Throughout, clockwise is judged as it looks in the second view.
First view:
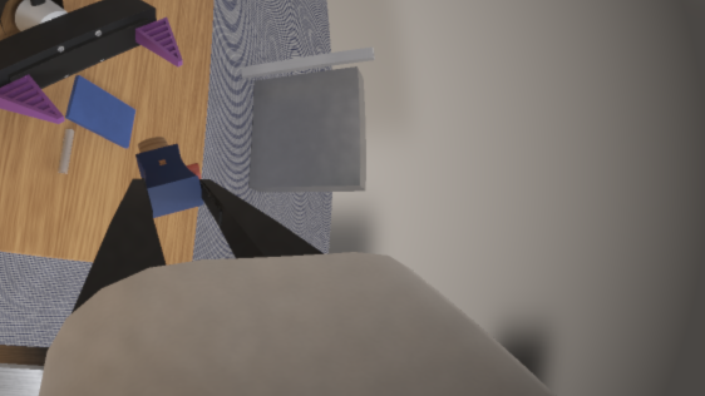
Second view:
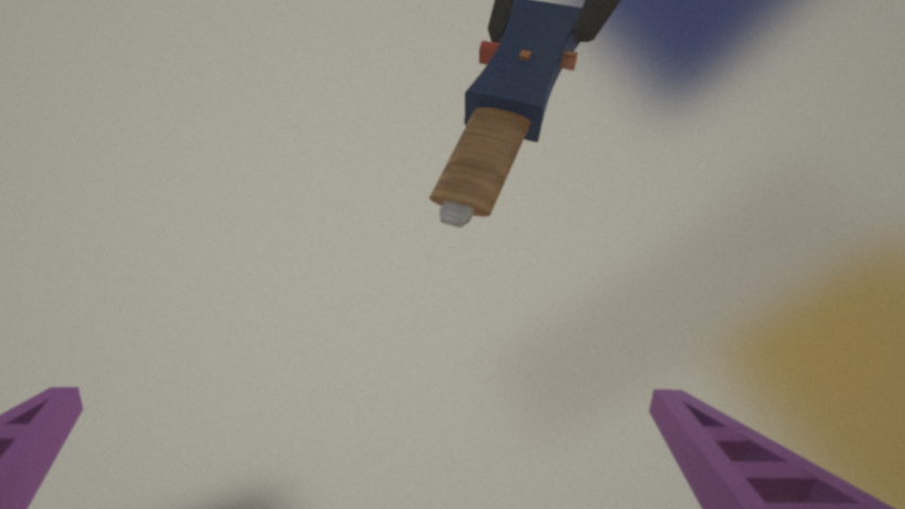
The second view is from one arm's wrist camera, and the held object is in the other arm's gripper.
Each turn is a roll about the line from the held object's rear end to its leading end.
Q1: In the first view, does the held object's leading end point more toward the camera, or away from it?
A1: Away
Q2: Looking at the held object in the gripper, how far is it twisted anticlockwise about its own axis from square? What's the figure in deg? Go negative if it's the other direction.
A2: -15
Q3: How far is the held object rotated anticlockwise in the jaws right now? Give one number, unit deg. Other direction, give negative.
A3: -15
